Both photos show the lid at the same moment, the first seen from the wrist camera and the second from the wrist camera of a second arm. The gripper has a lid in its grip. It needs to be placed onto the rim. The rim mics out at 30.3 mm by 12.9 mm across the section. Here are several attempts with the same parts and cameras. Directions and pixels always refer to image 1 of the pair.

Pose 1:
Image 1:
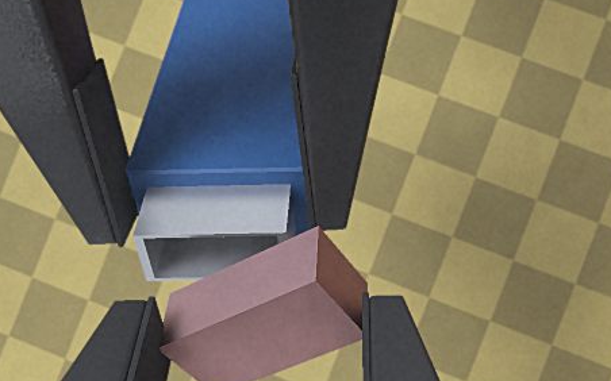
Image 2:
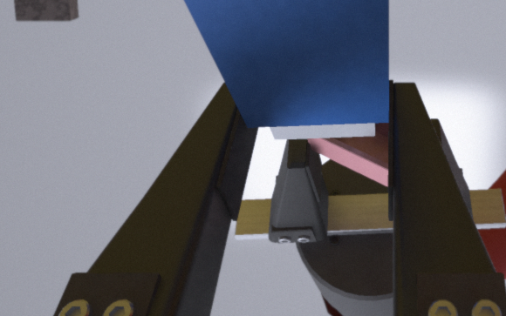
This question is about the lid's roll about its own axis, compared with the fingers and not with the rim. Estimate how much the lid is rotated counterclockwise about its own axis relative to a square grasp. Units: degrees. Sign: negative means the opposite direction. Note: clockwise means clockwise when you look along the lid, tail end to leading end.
29
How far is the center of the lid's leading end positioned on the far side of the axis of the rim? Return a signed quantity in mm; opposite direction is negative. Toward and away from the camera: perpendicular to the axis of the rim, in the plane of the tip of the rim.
-2.9
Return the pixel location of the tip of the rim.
[214, 257]

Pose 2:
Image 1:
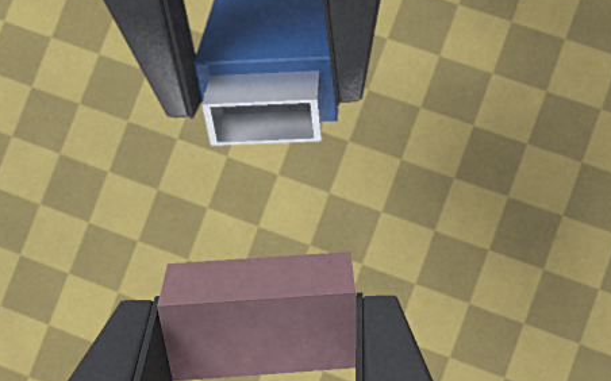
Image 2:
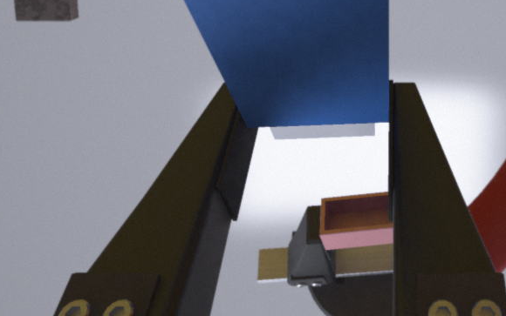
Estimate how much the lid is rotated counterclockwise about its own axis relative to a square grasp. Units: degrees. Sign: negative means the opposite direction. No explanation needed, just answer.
0
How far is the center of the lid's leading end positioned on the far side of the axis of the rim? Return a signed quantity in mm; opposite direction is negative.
-7.6
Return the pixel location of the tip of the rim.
[262, 123]

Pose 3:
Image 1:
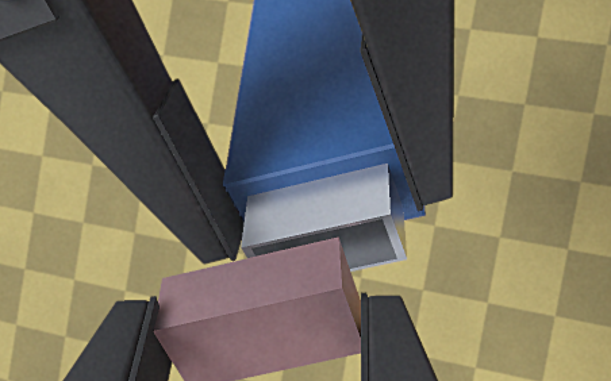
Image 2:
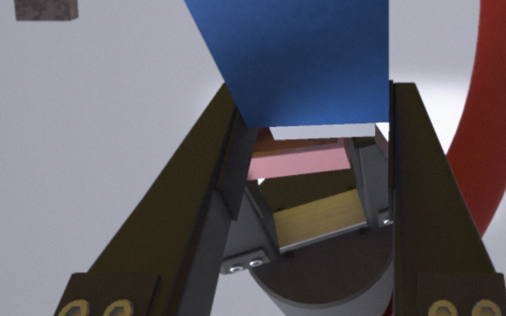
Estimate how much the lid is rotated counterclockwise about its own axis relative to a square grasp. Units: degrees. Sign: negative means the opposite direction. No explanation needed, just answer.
12
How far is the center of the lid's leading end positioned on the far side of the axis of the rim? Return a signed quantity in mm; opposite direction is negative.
4.6
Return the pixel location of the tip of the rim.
[324, 253]
